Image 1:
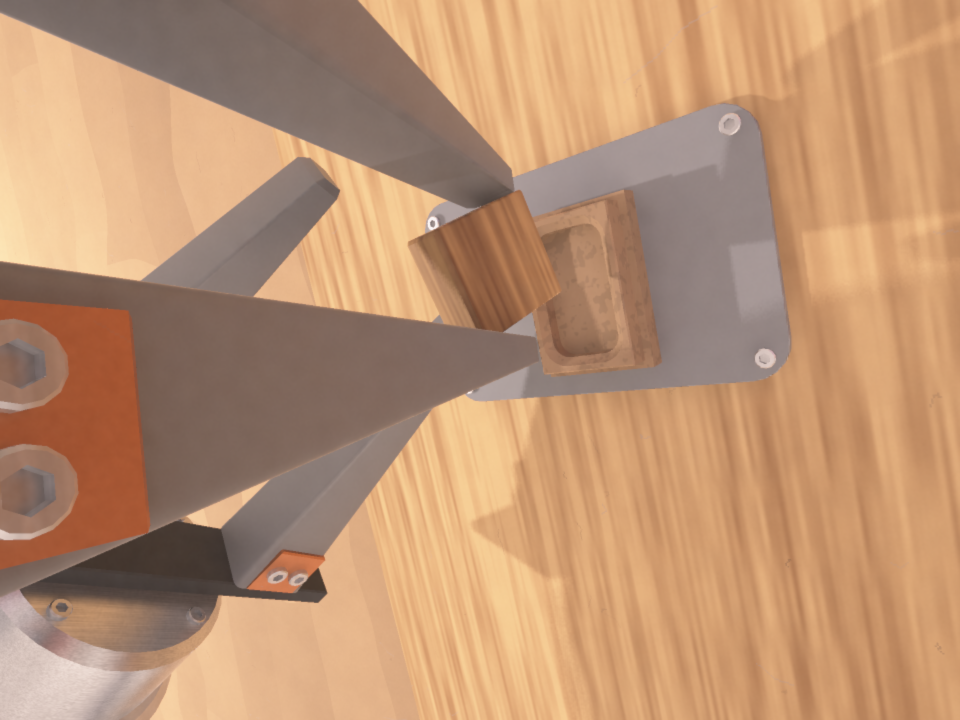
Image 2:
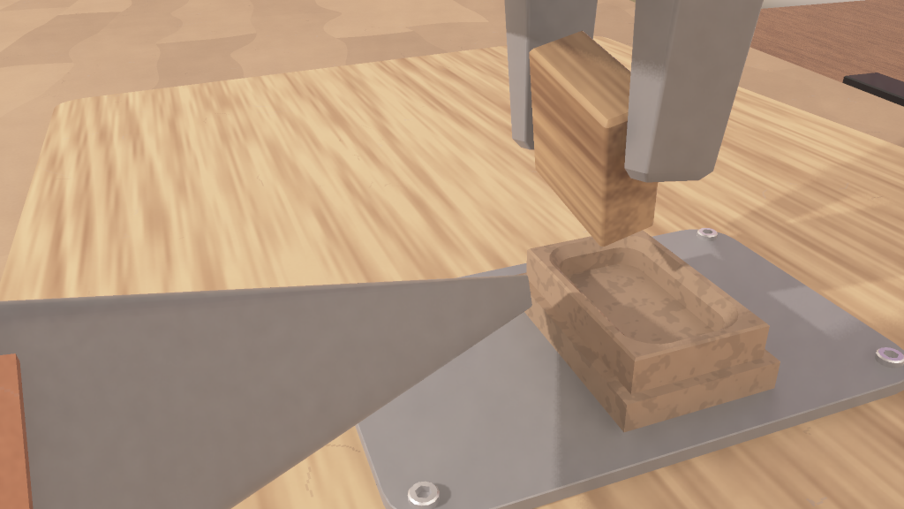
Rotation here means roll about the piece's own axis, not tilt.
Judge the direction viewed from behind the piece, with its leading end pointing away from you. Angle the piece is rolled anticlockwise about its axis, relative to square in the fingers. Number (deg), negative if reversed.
-5
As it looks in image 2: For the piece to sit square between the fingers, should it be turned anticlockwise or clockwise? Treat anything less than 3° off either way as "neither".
anticlockwise
